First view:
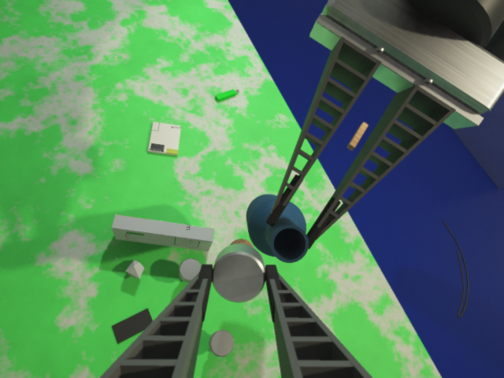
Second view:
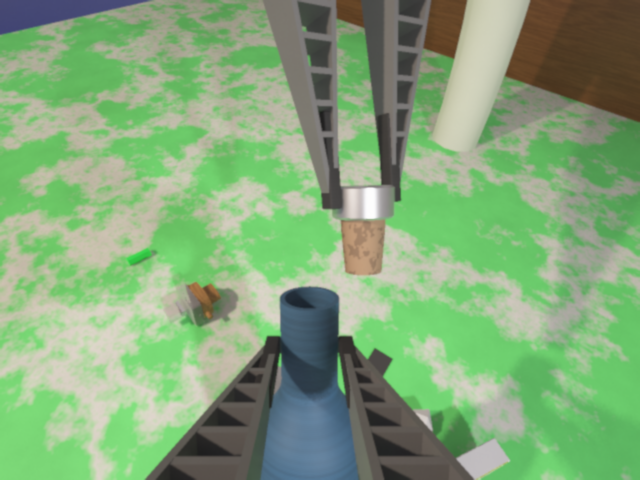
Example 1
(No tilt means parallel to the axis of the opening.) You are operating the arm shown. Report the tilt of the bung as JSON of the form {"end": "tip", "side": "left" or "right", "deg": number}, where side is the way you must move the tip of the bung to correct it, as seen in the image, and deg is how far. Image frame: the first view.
{"end": "tip", "side": "left", "deg": 2.5}
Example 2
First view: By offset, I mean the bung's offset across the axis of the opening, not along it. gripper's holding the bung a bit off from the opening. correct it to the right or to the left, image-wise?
to the right
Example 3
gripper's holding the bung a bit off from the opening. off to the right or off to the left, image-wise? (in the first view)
to the left
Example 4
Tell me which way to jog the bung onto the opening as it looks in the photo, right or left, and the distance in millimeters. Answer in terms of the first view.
Right, 29.3 millimeters
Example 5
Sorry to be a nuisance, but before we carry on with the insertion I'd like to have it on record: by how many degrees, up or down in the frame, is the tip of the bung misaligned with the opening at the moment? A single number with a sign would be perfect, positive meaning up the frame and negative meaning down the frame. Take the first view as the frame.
+6.9°
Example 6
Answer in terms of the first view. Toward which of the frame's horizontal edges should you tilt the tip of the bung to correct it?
Toward the bottom edge
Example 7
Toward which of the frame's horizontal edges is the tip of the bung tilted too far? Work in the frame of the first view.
Toward the top edge
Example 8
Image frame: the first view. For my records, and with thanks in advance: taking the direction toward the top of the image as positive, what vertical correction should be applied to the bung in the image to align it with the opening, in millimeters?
+3.4 mm
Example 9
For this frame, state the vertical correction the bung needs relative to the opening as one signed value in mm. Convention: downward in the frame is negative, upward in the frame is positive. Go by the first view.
+3.4 mm
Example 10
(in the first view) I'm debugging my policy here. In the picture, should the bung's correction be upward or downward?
Upward
